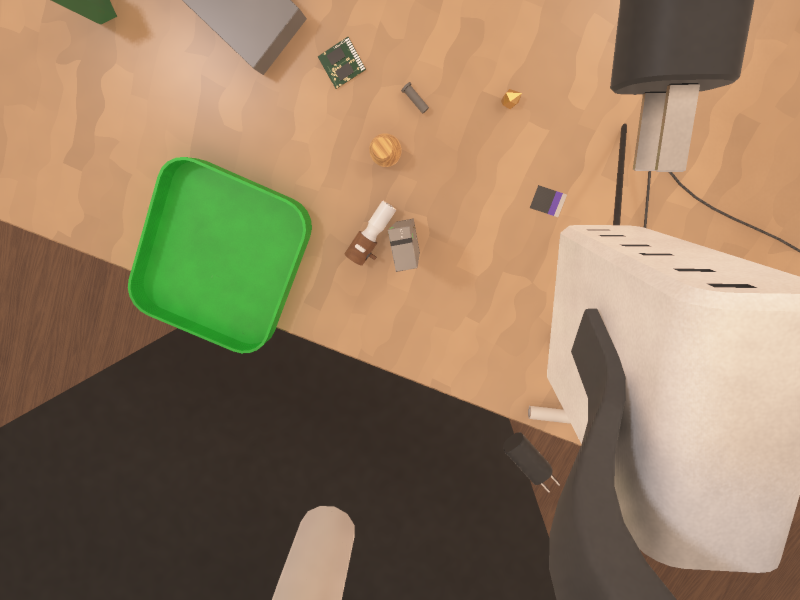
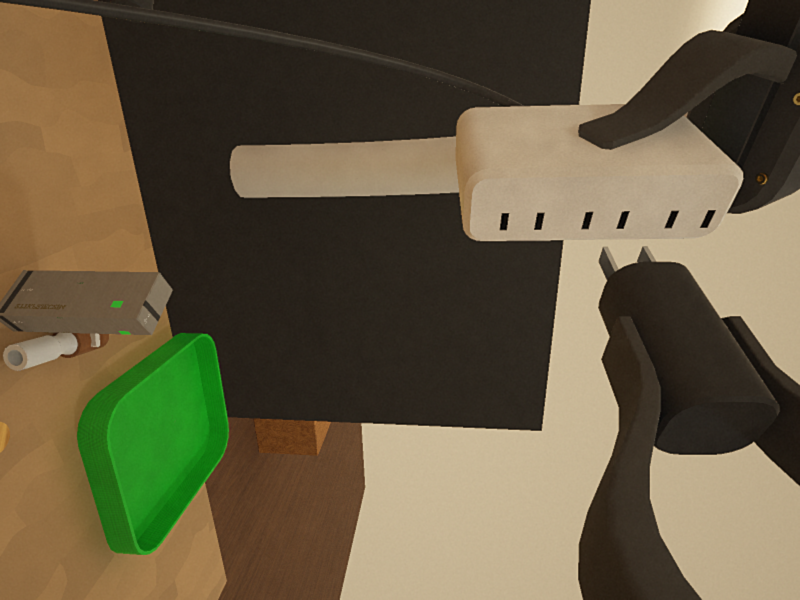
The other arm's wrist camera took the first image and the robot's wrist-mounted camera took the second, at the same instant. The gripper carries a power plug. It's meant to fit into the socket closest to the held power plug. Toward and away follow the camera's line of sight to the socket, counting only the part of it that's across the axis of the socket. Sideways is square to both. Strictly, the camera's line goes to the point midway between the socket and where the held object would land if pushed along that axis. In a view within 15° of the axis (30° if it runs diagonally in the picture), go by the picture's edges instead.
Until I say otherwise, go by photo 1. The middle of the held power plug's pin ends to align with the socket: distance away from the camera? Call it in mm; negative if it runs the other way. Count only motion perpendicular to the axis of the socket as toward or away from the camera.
0
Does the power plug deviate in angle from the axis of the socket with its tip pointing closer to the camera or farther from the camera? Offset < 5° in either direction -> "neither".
neither
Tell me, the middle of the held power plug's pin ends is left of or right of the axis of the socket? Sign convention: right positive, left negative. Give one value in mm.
0
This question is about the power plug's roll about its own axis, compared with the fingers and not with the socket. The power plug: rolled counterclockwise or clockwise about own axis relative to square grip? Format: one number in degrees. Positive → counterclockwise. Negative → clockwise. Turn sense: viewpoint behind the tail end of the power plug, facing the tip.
0
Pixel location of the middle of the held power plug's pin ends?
(657, 171)
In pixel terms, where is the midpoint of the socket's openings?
(645, 249)
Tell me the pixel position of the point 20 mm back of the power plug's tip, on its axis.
(670, 82)
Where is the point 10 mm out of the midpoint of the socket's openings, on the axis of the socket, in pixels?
(651, 210)
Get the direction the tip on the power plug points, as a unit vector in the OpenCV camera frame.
[0.00, 0.96, 0.29]
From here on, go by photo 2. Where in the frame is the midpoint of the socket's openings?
(605, 220)
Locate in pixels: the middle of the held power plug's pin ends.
(621, 253)
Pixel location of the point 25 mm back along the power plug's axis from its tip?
(648, 305)
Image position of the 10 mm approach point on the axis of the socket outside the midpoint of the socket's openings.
(613, 236)
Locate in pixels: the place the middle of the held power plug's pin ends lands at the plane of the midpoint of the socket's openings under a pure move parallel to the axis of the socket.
(605, 220)
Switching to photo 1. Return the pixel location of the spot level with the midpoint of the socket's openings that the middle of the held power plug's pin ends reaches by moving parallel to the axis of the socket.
(645, 249)
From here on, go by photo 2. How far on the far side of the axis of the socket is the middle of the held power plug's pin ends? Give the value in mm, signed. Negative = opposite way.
0
